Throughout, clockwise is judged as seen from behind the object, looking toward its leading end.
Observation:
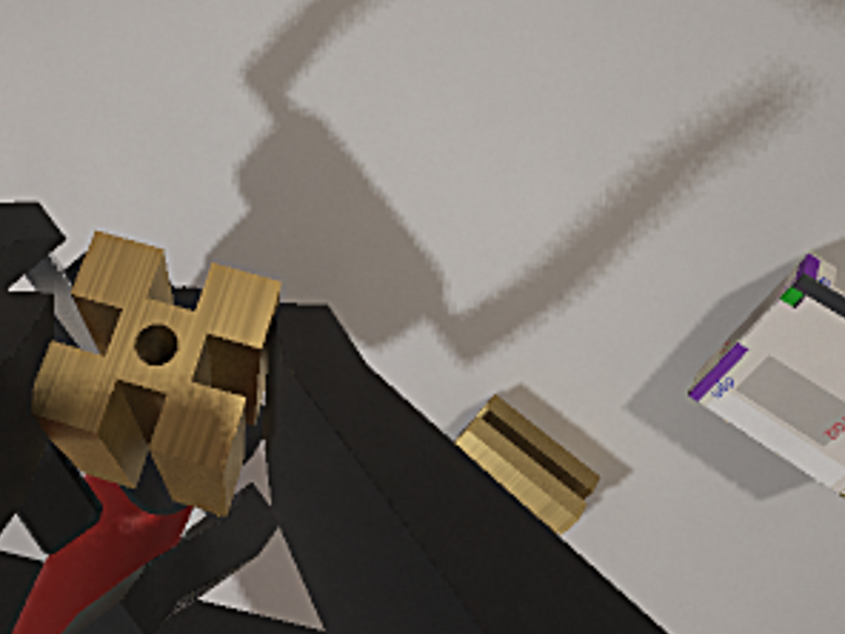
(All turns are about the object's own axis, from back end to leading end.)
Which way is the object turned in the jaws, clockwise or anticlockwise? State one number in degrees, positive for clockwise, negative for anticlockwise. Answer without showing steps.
15
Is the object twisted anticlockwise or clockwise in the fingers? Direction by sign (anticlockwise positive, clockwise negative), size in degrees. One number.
-15
